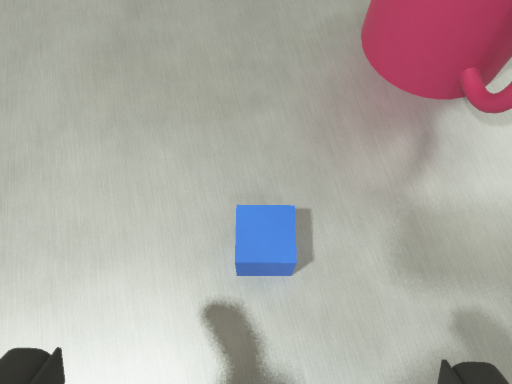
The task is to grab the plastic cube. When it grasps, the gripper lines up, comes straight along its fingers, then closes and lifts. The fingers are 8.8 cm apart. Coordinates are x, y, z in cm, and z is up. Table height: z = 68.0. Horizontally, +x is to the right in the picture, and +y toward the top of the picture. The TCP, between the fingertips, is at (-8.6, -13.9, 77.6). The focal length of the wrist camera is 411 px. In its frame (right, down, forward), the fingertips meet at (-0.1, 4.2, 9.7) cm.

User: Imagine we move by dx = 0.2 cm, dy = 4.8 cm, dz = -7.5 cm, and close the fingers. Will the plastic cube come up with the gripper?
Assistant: Yes
